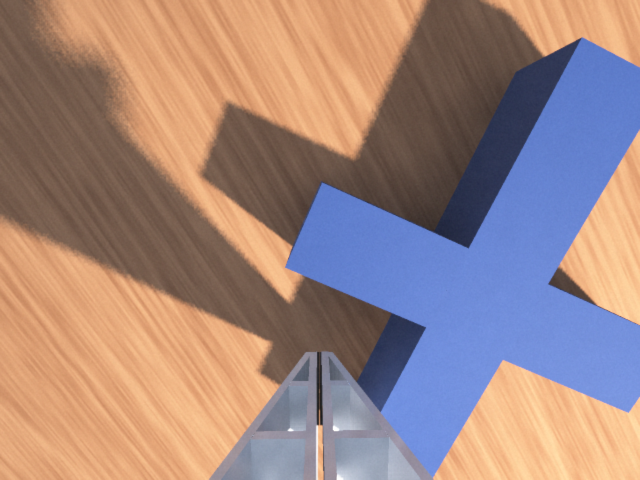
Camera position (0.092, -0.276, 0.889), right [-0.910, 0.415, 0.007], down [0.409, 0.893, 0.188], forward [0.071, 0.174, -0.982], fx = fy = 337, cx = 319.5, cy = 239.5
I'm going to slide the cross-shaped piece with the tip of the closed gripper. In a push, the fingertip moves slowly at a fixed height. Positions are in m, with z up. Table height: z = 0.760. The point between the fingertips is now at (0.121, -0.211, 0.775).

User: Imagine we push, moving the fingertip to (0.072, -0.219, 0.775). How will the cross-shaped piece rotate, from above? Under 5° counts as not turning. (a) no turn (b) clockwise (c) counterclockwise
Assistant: a

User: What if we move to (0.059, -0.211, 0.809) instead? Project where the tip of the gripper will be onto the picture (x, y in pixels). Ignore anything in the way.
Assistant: (536, 353)

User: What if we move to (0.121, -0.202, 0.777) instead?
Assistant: (329, 393)
